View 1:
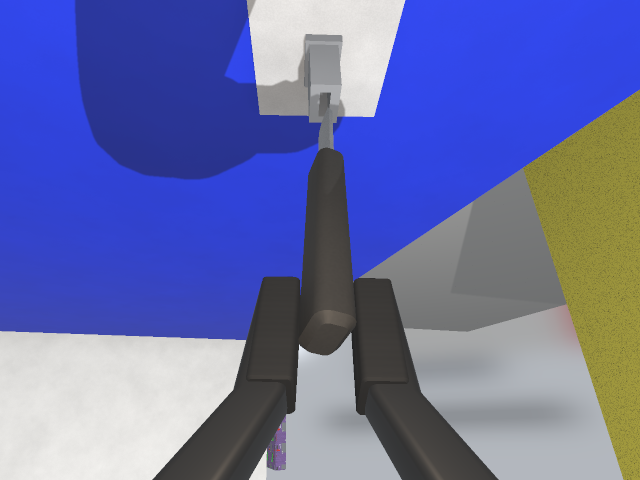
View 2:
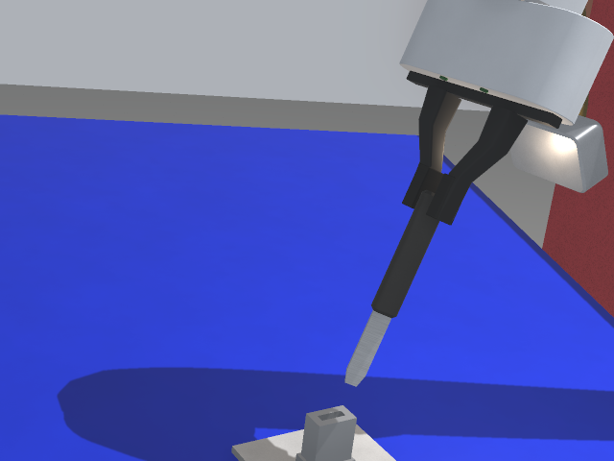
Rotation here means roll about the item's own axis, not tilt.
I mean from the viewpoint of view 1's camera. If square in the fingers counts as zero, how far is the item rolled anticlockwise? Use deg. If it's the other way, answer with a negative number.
-20
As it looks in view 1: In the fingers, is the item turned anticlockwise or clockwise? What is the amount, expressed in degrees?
clockwise, 20°
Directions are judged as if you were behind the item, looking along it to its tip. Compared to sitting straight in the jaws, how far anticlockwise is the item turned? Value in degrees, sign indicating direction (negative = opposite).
-20
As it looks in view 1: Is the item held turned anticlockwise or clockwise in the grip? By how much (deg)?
clockwise, 20°
